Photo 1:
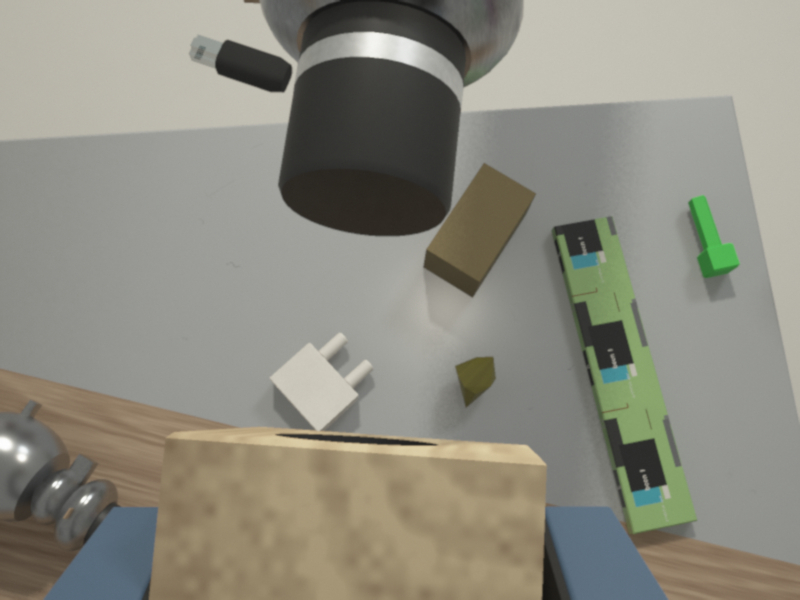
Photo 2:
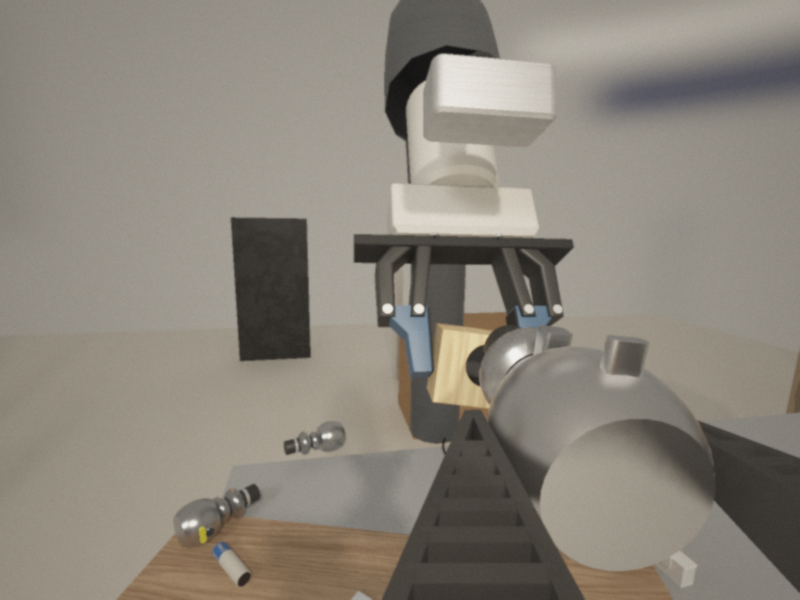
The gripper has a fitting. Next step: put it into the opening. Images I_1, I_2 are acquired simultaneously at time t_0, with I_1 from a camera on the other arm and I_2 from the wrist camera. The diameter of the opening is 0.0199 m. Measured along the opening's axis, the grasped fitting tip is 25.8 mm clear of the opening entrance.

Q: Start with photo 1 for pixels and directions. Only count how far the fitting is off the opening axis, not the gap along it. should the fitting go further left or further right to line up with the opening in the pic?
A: further right
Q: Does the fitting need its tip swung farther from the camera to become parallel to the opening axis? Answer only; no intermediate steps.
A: yes
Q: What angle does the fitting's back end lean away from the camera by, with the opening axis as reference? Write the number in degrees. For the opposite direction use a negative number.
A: 8
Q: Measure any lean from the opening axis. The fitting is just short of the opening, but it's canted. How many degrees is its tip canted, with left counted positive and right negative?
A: +3°
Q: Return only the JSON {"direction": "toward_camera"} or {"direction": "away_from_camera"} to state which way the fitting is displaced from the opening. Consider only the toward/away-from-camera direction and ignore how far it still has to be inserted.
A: {"direction": "toward_camera"}
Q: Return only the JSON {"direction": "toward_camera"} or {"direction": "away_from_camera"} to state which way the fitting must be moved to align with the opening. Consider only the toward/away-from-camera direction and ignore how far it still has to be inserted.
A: {"direction": "away_from_camera"}
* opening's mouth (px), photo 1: [357, 439]
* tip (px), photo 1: [363, 205]
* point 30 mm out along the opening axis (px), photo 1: [374, 199]
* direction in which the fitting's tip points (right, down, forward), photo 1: [-0.11, 0.95, -0.28]
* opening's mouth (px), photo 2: [487, 366]
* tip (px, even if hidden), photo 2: [507, 348]
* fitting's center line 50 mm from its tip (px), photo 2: [558, 412]
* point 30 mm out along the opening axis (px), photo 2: [509, 384]
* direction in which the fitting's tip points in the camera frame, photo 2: [0.00, -0.21, 0.98]
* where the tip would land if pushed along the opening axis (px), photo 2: [489, 337]
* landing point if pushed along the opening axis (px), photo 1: [346, 444]
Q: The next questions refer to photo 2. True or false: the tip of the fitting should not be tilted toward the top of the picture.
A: True
